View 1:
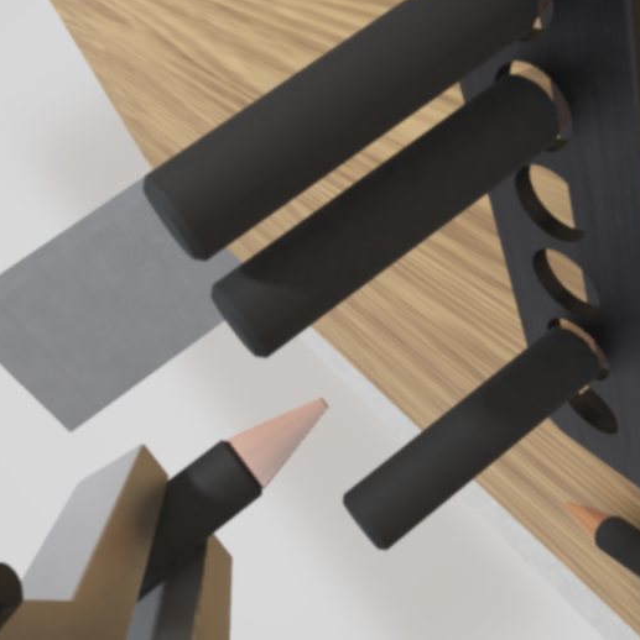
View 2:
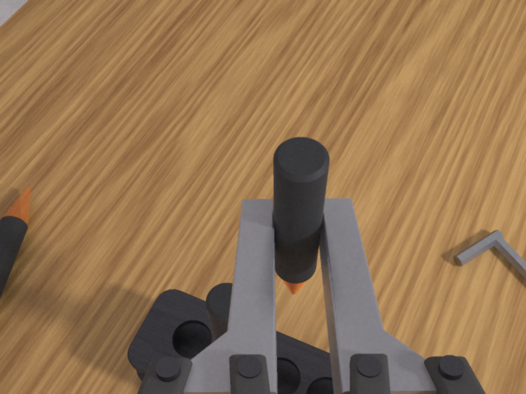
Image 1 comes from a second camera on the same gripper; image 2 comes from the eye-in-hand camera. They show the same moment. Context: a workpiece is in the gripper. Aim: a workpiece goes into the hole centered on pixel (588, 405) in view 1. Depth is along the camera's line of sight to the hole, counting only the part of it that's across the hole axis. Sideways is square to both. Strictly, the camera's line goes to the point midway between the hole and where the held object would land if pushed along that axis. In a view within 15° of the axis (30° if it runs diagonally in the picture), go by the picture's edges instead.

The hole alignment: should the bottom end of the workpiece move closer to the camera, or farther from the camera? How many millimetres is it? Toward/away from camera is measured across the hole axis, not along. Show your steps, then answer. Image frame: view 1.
View 1: leading end at (324, 402), hole at (588, 405)
View 2: leading end at (293, 291), hole at (191, 338)
Let g be the gap along the axis, d the offset away from view 1's camera, and s the offset downward in view 1
s ≈ -30.3 mm
In view 1 it looks 32.1 mm out along the axis: 0.92 g + 0.38 d + 0.04 s = 32.1
In view 2 it looks 3.3 mm out along the axis: 0.36 g + 0.92 d - 0.16 s = 3.3
Solving: g = 44.0 mm, d = -18.9 mm
Final answer: 18.9 mm farther
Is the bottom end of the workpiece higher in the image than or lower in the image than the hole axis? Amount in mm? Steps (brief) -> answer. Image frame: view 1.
Leading end at (324, 402), hole at (588, 405)
Gap along the axis ≈ 43.7 mm
Pushed straight in, it lands at (508, 260)
Its miss has a component of 162.9 px up in the image
Scale that way ≈ 5.38 px/mm
Offset = 162.9 / 5.38 = 30.3 mm
Final answer: 30.3 mm higher
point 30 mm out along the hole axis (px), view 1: (475, 499)
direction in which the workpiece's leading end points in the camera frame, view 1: [0.79, -0.59, 0.15]
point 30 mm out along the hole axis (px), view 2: (181, 306)
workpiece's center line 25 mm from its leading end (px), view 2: (295, 253)
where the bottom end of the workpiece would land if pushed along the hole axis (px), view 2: (290, 340)
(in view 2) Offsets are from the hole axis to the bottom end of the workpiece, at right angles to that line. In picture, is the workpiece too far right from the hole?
Yes
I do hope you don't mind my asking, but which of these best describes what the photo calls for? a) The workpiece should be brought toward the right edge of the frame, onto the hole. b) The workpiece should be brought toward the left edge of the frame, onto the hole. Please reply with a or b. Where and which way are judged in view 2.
b
